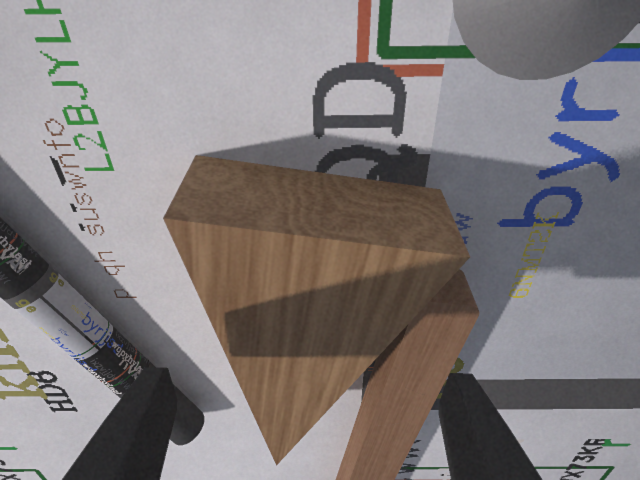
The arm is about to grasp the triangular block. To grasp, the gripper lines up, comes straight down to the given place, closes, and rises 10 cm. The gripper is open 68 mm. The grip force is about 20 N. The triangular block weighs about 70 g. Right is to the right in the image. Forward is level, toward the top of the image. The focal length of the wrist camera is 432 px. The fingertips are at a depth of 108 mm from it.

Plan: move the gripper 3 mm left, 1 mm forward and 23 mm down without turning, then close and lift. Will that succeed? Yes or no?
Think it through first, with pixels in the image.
Open fingertips: (183, 313) and (415, 318)
Their height above the table: 21 mm
Way in: clear.
The fingers overlap it by 10 mm from their tips.
Width at the pads: 52 mm
Once gripped, the pads press on it about 20° from head-on.
Weight: about 70 g
Center of mass: (303, 301), 1 mm horizontally from the middle of where it's gripped
The pads can hold that.
Answer: Yes

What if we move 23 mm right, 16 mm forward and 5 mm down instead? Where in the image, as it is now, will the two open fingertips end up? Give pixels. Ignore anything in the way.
(263, 326) and (548, 332)

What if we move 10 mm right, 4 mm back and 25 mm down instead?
(230, 319) and (453, 323)

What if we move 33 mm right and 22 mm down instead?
(306, 318) and (538, 323)

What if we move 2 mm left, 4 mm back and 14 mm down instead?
(182, 350) and (424, 355)

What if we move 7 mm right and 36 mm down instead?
(225, 284) and (438, 289)

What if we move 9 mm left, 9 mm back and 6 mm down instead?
(154, 383) and (401, 387)

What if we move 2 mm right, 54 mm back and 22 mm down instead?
(224, 421) and (409, 424)
